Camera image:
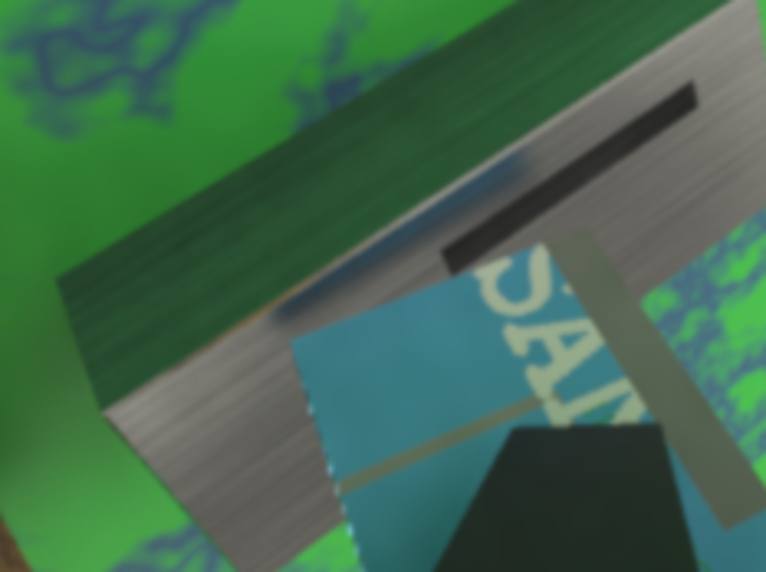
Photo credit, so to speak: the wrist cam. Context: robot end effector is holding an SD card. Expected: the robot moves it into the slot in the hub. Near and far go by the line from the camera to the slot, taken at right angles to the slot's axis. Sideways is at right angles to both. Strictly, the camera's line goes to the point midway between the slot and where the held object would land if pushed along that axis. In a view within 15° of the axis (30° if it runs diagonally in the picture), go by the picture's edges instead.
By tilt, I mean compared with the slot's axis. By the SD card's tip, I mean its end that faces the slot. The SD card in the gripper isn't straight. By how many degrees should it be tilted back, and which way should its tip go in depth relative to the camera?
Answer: 8°, tip toward the camera
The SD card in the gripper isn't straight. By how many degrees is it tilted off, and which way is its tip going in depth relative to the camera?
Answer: 8°, tip away from the camera
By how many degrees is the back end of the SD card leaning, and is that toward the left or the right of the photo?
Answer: 5°, toward the left.
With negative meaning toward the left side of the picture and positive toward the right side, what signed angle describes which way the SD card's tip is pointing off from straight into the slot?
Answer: +5°
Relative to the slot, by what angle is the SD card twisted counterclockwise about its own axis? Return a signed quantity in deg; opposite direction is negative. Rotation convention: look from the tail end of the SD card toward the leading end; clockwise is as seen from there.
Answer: -13
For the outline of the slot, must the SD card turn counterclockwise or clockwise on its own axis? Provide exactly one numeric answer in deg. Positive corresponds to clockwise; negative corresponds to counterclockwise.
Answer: -13
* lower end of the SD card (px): (446, 289)
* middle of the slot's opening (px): (577, 174)
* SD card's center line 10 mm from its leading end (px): (493, 382)
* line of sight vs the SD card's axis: 46 deg
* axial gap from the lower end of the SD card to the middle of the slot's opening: 2.9 mm
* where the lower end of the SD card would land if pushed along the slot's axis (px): (429, 264)
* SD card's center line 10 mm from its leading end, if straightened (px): (510, 382)
